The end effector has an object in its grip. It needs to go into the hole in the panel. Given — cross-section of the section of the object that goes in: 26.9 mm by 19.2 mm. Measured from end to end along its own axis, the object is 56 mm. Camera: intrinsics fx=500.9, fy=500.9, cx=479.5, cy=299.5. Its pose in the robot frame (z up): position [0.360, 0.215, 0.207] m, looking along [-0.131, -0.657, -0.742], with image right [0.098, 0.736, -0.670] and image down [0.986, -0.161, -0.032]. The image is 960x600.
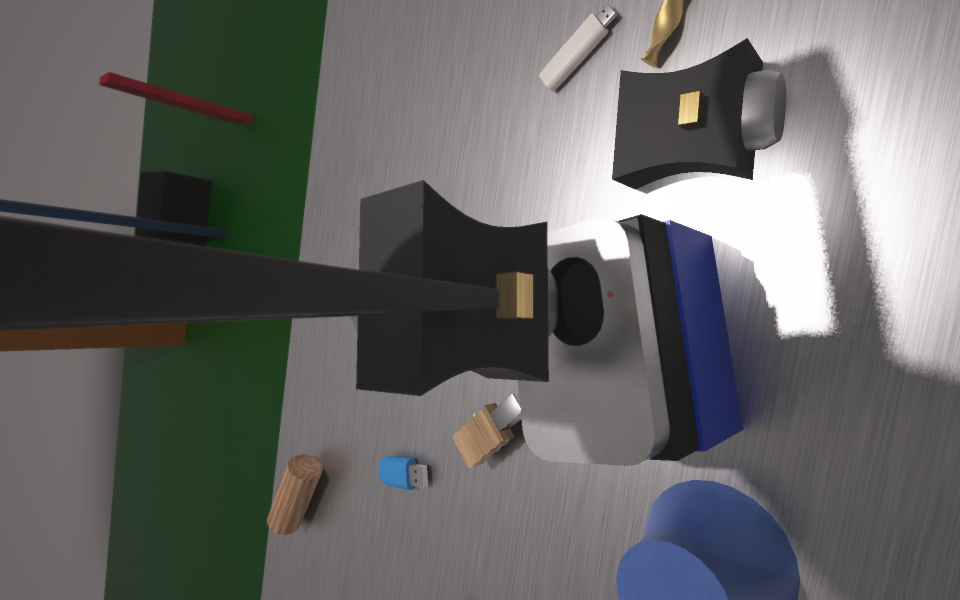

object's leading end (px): (534, 304)
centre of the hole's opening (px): (573, 301)
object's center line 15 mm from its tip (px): (504, 301)
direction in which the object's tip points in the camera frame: [0.65, 0.06, 0.76]
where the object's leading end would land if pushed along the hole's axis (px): (553, 305)
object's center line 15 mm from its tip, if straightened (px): (503, 303)
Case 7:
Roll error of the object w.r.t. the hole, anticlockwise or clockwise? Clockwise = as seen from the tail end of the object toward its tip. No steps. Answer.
clockwise
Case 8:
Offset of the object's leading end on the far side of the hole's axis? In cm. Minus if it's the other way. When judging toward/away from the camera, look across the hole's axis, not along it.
0.72
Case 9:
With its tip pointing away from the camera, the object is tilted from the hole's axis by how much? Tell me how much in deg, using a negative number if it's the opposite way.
1
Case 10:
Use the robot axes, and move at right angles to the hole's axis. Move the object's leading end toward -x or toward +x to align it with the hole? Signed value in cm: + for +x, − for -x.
-0.01
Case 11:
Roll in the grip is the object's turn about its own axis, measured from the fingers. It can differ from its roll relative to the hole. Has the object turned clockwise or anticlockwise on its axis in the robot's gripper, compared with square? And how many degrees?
0°
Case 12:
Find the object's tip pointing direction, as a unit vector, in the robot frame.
[0.03, -0.03, -1.00]
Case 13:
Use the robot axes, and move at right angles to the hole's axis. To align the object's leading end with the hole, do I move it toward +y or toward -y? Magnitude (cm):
+y, 0.74 cm
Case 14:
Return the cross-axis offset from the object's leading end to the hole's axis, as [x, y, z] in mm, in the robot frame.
[-0.1, 7.4, 0.0]
